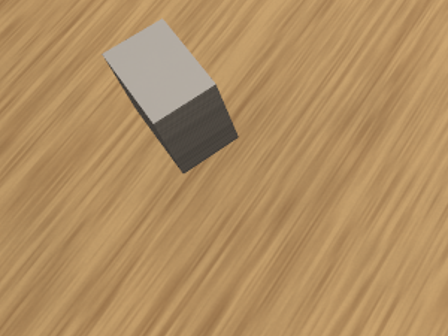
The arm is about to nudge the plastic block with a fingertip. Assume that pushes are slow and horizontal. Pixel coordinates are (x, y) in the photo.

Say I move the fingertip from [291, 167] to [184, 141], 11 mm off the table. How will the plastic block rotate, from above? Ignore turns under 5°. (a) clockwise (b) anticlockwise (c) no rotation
a
